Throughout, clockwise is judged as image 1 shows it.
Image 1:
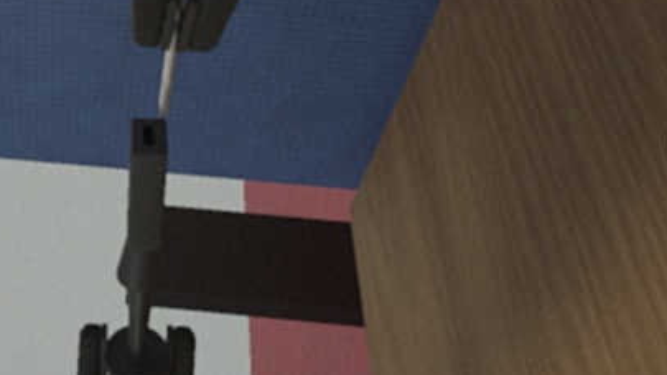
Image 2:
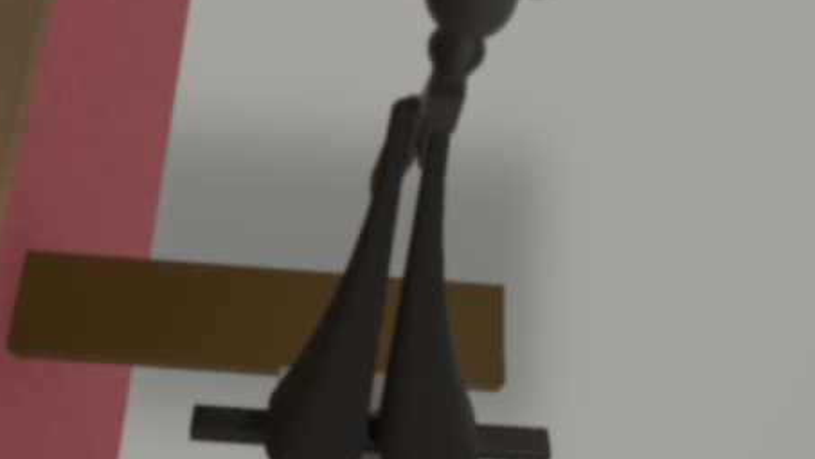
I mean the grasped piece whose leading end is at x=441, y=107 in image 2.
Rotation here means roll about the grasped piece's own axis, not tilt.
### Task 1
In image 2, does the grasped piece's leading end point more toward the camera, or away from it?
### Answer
Away
